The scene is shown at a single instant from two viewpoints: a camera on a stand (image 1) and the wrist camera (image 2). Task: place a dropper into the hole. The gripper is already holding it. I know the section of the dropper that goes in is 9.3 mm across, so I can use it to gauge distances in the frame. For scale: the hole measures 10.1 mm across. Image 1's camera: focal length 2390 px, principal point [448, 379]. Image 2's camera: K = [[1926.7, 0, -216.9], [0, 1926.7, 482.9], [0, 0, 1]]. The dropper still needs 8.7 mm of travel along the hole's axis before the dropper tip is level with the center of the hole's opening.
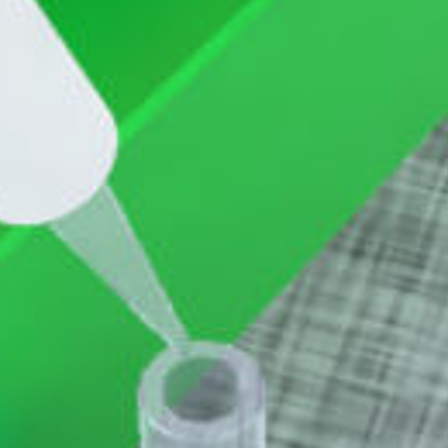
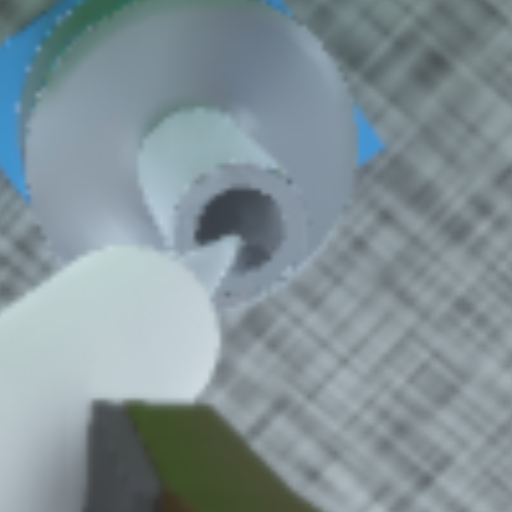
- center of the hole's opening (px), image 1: [201, 389]
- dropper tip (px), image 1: [185, 349]
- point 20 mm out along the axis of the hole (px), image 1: [199, 289]
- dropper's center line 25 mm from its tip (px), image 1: [108, 246]
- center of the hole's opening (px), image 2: [239, 230]
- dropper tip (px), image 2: [233, 242]
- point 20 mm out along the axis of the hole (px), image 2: [265, 268]
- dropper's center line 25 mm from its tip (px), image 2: [178, 290]
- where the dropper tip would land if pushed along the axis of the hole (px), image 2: [223, 227]
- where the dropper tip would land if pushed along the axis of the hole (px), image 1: [186, 391]
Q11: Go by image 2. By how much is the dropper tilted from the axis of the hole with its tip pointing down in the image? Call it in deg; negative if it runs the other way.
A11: 0
